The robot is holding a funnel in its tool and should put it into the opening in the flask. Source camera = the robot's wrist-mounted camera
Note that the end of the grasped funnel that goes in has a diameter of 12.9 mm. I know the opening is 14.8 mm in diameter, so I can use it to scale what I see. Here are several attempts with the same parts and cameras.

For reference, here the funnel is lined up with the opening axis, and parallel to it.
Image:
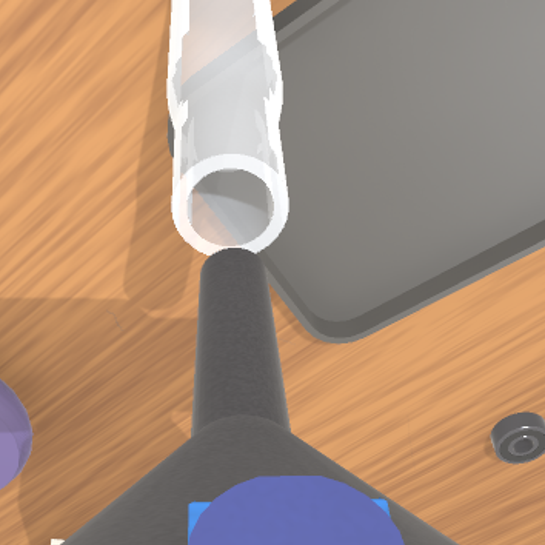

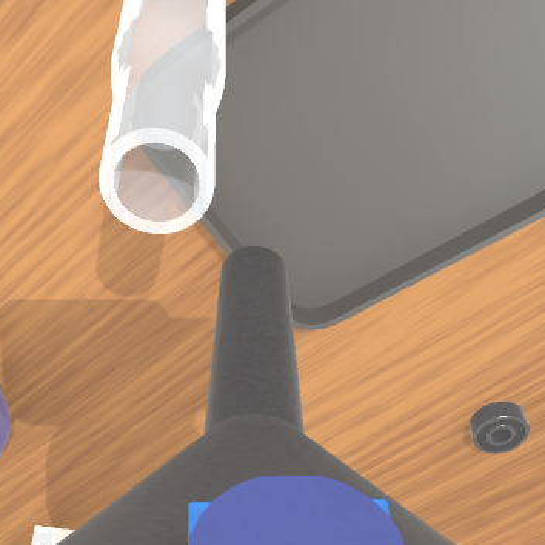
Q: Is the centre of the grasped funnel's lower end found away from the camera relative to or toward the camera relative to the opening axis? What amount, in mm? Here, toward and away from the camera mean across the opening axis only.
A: Away, 1 mm

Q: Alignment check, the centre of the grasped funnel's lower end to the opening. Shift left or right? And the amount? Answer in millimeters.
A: Left, 16 mm

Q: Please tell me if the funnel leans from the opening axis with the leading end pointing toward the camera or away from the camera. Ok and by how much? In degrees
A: 0°

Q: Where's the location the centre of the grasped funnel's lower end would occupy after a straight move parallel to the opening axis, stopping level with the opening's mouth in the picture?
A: [250, 192]

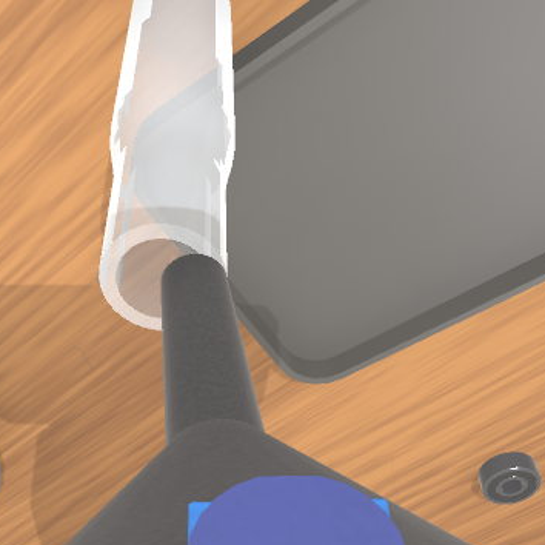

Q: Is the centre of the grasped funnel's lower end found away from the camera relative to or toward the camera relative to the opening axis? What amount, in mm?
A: 0 mm

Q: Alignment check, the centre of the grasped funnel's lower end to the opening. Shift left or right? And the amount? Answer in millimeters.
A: Left, 5 mm

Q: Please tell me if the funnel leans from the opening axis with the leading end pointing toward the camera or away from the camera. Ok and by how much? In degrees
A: Away, 1°

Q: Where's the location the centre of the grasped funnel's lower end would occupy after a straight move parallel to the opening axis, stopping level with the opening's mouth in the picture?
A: [194, 280]

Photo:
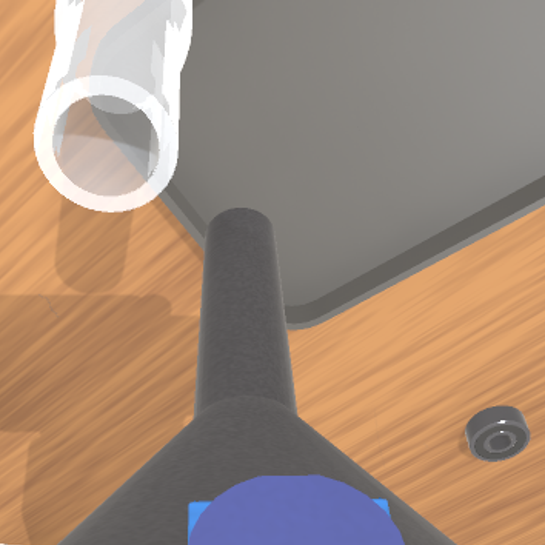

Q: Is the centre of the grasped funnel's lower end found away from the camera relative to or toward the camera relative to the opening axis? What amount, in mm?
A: Away, 12 mm

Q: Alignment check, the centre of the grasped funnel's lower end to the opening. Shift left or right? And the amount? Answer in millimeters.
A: Left, 19 mm

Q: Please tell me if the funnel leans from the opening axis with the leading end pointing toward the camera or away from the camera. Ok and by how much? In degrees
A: Toward, 5°

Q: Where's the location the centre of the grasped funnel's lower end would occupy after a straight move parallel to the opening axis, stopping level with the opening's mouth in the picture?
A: [239, 227]

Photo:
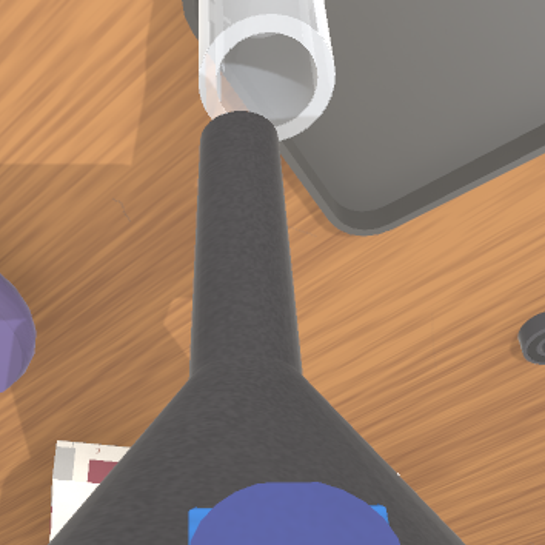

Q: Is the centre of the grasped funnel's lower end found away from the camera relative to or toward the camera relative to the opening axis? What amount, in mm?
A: Toward, 3 mm

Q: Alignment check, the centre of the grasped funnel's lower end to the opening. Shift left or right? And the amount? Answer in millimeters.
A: Right, 4 mm

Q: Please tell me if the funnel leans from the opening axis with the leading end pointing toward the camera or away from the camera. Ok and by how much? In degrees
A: Toward, 9°

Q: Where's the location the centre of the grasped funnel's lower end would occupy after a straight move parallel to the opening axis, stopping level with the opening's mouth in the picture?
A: [235, 66]

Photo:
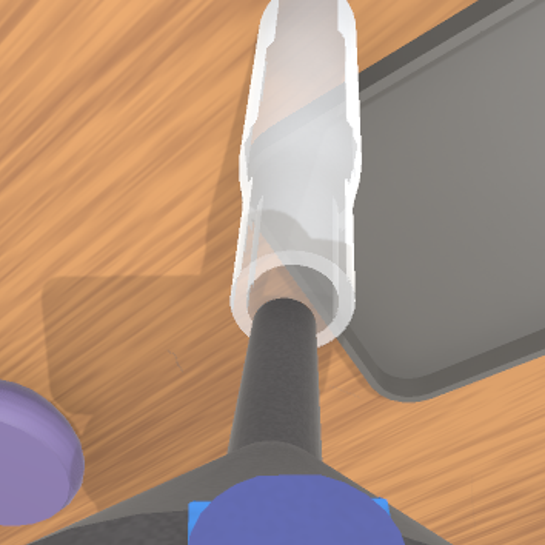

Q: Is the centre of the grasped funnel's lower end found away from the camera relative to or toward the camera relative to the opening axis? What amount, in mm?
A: Away, 3 mm

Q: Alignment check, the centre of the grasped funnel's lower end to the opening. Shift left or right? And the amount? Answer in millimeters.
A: Right, 1 mm

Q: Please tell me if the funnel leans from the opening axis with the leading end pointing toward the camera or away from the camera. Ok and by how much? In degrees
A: Away, 7°

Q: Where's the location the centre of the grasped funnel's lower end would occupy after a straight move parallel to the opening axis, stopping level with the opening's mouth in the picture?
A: [284, 319]

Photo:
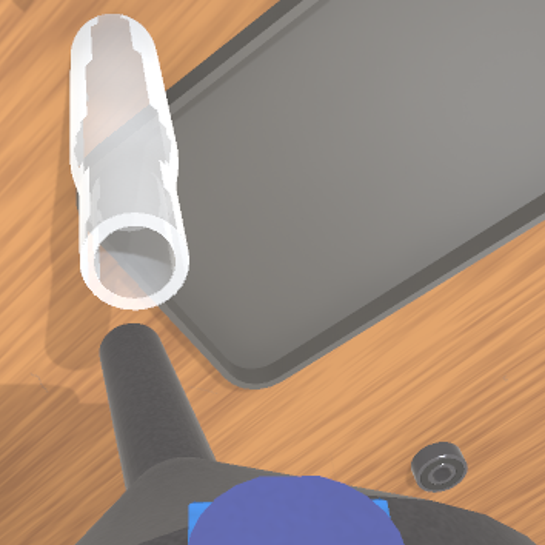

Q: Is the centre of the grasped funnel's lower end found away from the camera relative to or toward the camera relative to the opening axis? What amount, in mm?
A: Away, 2 mm

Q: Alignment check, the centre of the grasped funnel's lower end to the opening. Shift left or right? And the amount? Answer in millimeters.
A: Right, 2 mm

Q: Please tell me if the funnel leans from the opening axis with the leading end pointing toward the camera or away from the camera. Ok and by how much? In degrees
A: Away, 5°

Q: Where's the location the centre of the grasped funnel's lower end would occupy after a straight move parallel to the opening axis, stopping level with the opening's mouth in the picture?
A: [124, 273]

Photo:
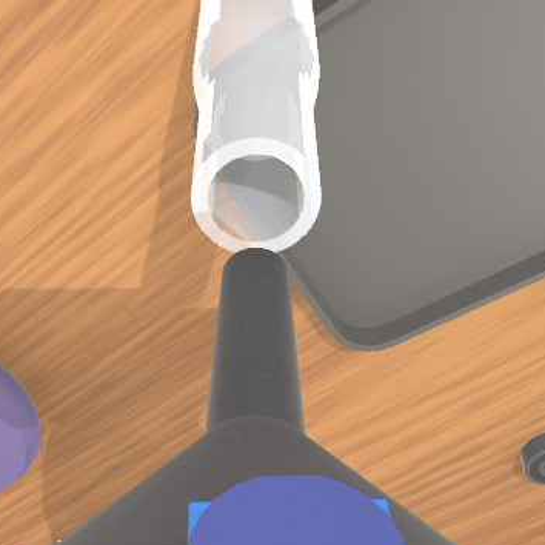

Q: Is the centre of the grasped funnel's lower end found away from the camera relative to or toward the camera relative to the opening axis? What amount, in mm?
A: Away, 8 mm

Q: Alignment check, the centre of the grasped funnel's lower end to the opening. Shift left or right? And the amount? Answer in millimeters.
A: 0 mm

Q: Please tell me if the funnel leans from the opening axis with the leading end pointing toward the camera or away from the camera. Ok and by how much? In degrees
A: 0°

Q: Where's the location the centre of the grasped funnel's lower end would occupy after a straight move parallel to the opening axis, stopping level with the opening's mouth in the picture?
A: [255, 247]
